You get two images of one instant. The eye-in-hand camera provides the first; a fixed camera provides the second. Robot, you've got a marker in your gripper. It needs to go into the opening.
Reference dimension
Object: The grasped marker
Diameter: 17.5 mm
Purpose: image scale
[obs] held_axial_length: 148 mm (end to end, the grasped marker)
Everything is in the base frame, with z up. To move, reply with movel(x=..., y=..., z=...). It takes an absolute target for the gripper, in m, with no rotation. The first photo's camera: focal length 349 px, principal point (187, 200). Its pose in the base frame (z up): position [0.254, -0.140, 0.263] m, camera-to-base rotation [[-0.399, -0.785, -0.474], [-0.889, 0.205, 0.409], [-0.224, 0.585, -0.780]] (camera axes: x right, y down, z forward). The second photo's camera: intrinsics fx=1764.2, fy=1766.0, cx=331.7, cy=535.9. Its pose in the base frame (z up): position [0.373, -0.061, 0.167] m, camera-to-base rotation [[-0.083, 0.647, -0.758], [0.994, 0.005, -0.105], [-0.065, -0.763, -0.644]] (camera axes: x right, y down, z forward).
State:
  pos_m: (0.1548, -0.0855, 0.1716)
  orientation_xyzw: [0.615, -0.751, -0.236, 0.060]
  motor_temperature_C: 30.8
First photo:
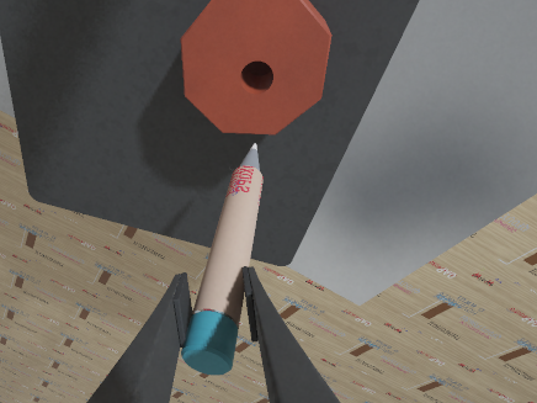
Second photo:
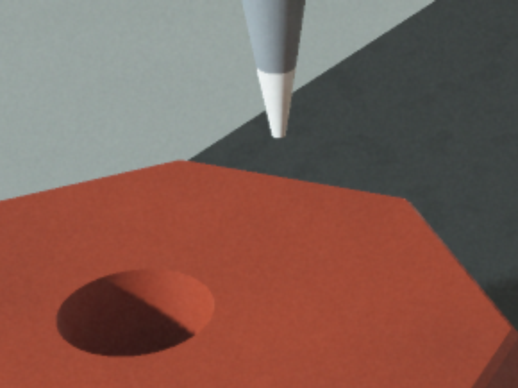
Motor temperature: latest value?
30.8 C
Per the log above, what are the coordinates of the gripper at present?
(0.1548, -0.0855, 0.1716)
